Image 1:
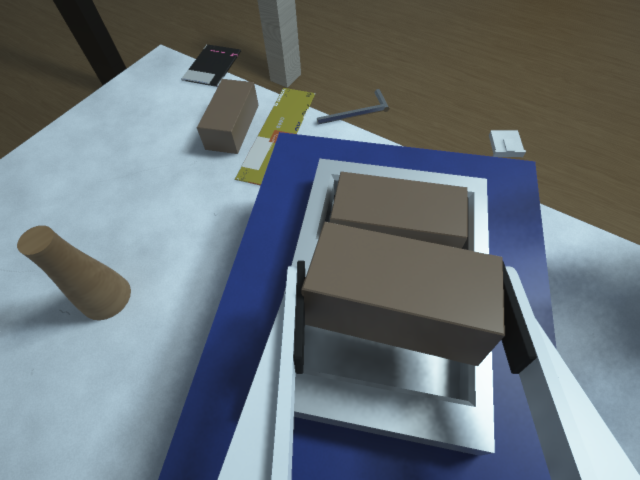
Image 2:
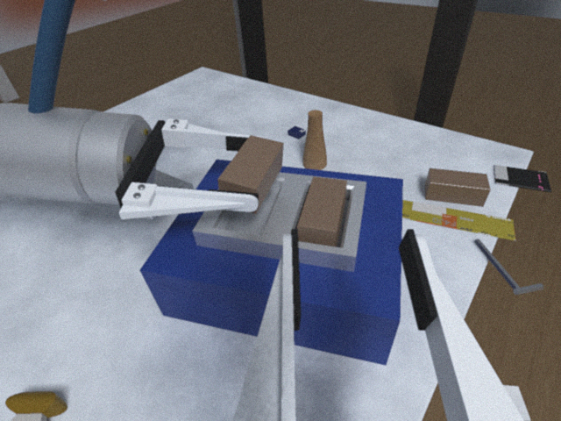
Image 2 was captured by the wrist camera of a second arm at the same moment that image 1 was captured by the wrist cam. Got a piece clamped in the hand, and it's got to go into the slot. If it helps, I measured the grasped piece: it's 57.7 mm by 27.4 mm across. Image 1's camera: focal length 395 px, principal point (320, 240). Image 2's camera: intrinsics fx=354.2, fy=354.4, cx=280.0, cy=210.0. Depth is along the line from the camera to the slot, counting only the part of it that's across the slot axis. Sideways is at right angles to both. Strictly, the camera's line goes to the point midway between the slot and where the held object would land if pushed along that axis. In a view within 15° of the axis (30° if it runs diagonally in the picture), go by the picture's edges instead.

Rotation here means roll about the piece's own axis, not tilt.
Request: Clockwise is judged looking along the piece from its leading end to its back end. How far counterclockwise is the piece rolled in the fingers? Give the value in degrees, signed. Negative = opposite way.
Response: 15

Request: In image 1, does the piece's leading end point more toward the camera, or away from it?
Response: away

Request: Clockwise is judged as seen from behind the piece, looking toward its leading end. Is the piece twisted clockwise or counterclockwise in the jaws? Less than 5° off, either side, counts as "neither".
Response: clockwise

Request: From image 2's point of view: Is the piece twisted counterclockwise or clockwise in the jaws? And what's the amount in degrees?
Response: 15° clockwise
